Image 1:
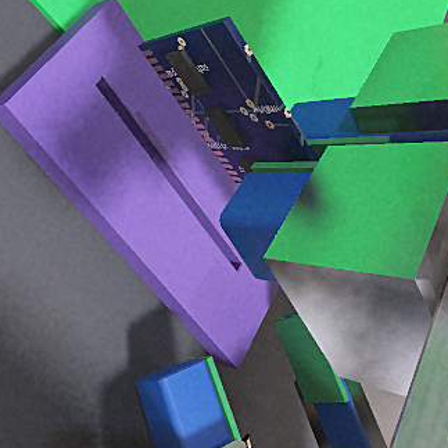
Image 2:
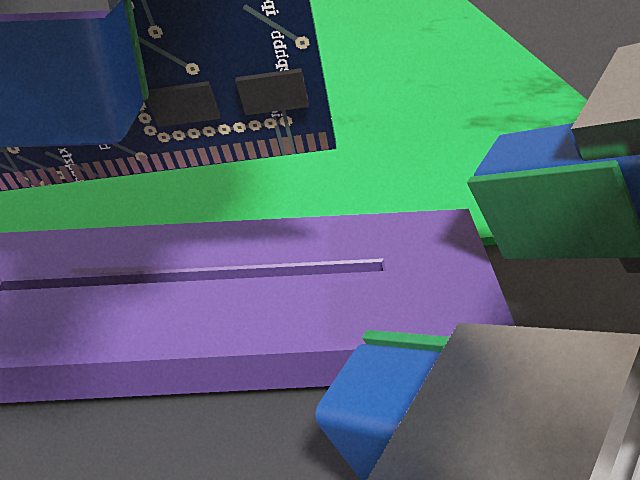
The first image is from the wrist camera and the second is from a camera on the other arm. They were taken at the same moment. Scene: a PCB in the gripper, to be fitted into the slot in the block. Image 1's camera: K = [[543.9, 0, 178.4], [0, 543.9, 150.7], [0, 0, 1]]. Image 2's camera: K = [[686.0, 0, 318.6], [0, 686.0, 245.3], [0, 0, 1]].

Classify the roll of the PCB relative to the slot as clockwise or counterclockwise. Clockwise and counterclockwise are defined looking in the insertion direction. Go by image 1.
Clockwise
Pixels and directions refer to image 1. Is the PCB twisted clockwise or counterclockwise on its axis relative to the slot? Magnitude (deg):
Clockwise, 3°
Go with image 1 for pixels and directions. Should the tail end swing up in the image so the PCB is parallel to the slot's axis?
Yes
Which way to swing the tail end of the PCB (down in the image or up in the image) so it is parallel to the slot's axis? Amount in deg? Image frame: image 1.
Up, 4°
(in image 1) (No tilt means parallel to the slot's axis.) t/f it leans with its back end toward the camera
true
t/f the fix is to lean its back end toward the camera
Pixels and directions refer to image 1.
false
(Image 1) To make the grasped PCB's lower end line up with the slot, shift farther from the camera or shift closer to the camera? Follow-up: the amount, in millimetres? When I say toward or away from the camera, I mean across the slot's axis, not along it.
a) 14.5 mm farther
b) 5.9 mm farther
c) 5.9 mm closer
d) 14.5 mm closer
b
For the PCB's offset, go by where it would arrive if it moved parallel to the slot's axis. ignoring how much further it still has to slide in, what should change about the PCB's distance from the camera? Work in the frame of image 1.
make it farther
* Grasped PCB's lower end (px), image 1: (228, 169)
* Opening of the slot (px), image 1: (178, 185)
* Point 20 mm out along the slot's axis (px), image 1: (234, 186)
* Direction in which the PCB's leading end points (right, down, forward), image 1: [-0.49, -0.04, 0.87]
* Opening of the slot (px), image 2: (190, 274)
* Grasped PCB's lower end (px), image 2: (127, 173)
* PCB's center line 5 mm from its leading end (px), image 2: (116, 150)
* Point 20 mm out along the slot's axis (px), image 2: (173, 183)
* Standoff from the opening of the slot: 23.1 mm
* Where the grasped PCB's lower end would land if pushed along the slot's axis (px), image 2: (152, 279)
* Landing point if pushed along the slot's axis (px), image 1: (162, 169)
